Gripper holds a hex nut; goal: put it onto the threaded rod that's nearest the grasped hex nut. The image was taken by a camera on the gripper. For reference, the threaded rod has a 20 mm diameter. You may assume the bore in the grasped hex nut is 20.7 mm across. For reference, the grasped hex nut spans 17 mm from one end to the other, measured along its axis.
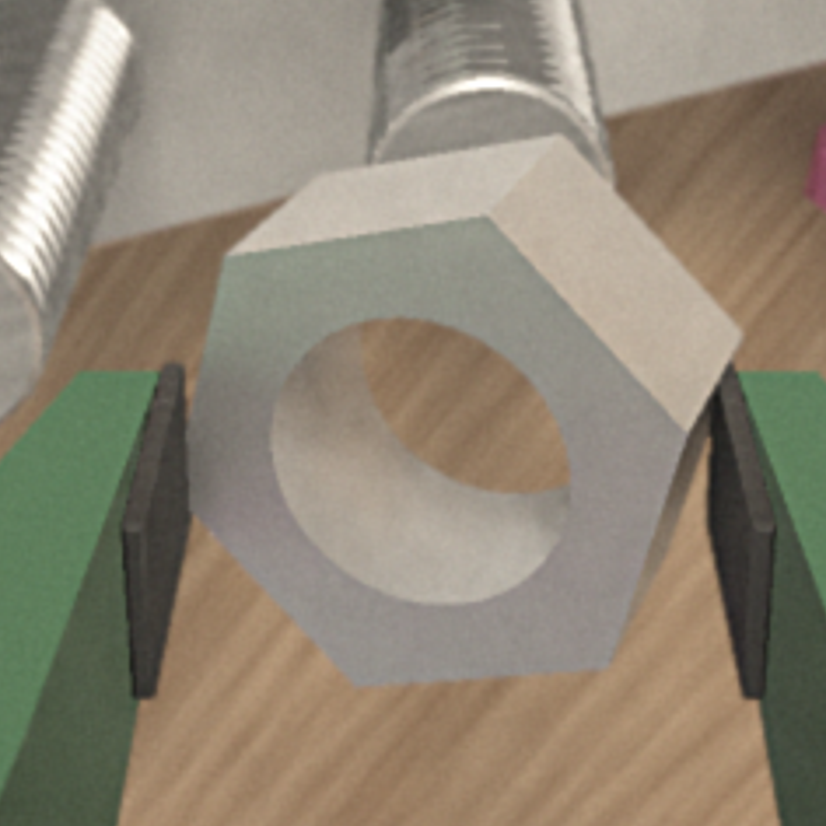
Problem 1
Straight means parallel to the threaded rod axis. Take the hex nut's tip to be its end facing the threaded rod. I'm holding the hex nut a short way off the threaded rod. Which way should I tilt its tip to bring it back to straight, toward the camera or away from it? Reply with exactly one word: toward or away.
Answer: toward

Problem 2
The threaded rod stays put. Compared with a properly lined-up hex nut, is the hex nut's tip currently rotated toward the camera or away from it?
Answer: The tip is rotated 1.9° away from the camera.

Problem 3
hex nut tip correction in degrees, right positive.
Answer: -18.5

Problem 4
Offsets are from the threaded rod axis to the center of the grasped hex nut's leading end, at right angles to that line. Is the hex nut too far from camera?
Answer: Yes

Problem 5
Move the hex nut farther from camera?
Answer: No
